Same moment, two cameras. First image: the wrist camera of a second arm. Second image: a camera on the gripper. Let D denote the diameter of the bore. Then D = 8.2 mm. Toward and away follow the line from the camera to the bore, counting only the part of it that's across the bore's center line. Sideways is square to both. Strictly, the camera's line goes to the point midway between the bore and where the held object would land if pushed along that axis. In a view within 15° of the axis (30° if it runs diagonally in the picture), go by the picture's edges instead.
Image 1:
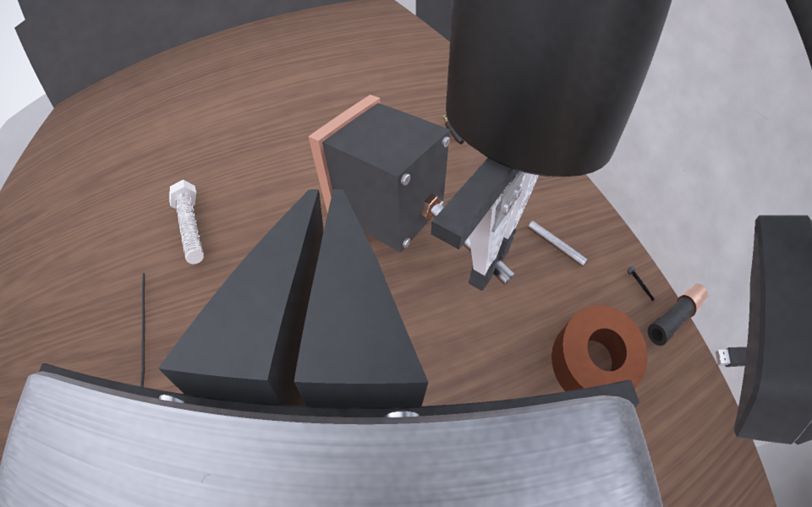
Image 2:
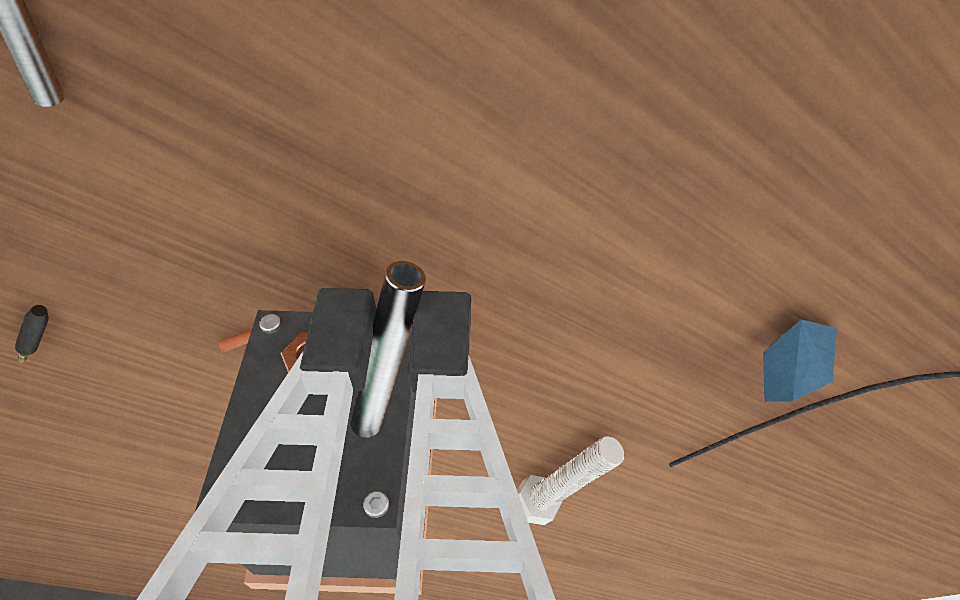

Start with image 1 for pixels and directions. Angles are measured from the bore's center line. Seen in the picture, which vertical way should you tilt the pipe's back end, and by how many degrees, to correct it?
Up, 14°
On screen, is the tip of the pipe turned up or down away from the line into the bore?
up
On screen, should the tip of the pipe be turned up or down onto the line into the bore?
down
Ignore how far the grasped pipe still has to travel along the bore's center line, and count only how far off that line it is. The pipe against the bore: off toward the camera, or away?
toward the camera
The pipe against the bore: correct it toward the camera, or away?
away
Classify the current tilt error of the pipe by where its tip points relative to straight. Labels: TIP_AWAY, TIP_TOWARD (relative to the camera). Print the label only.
TIP_AWAY
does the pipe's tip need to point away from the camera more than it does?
no
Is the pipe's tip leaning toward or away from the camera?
It's leaning away from the camera.
